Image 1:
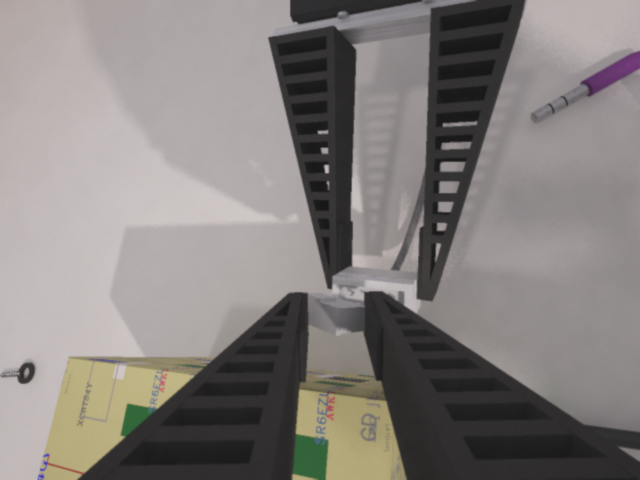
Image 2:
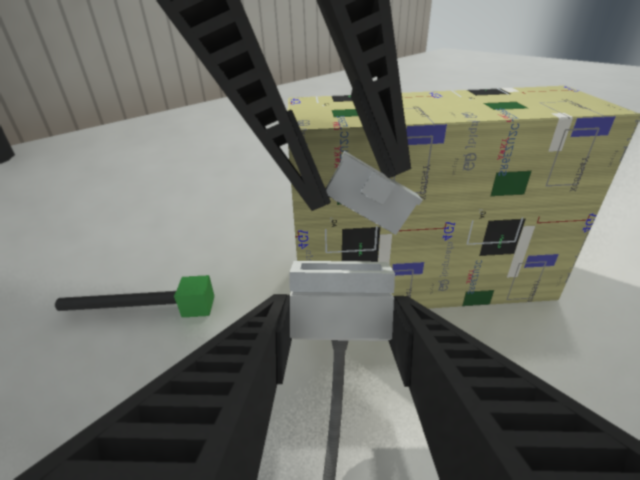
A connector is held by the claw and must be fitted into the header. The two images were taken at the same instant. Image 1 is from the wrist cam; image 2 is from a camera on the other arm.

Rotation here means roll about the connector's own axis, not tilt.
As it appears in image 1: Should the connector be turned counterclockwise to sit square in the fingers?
yes
